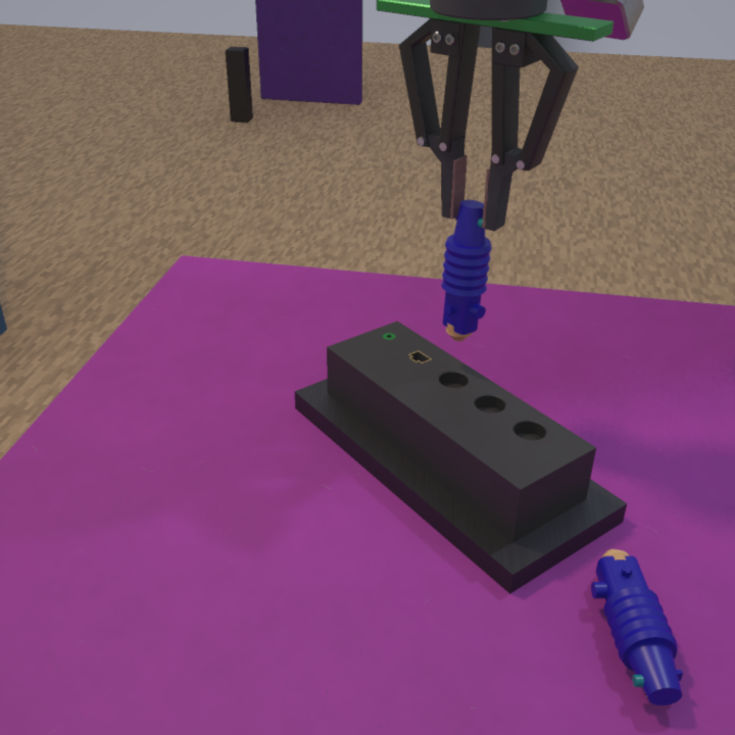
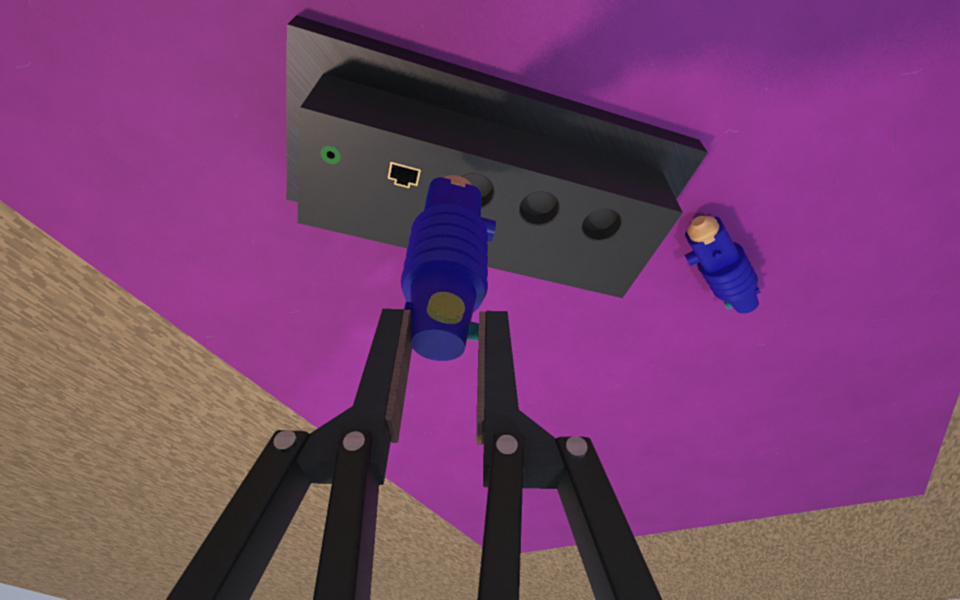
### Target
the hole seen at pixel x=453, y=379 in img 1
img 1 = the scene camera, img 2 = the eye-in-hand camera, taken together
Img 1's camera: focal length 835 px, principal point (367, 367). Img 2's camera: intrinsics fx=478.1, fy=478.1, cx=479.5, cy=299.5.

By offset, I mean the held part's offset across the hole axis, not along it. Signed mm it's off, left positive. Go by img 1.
-1.0 mm
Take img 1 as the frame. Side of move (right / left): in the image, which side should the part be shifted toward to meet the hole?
Left
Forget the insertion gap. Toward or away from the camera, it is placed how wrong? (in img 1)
Too far away from the camera
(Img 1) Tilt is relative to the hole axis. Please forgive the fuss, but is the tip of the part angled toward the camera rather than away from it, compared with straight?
Yes
